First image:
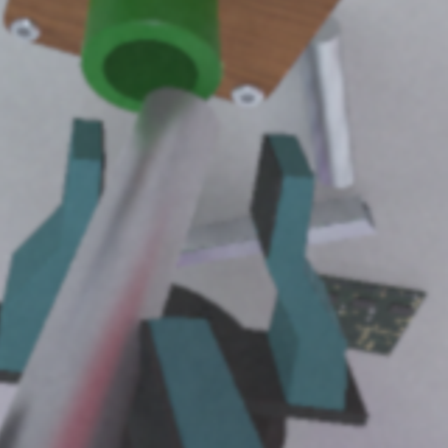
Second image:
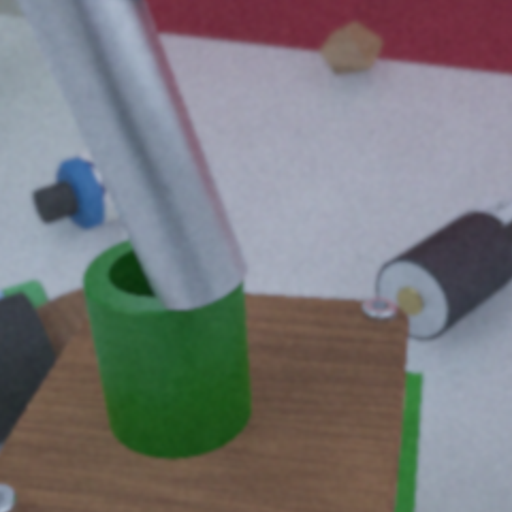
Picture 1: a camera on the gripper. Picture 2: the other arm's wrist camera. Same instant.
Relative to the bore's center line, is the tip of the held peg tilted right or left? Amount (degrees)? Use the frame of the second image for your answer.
Right, 16 deg

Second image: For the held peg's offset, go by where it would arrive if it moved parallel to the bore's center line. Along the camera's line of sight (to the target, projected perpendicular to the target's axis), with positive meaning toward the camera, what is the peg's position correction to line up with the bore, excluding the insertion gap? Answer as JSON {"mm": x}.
{"mm": -8.2}

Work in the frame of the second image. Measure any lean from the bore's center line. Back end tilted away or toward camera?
away
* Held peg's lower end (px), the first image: [180, 117]
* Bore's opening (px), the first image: [149, 72]
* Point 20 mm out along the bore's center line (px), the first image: [145, 176]
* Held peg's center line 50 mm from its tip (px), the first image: [65, 418]
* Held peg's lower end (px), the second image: [202, 280]
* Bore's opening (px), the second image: [162, 268]
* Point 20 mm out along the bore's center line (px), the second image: [145, 135]
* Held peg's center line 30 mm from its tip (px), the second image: [111, 69]
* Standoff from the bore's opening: 2.1 mm
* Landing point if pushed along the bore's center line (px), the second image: [203, 293]
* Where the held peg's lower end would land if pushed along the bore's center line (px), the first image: [180, 107]
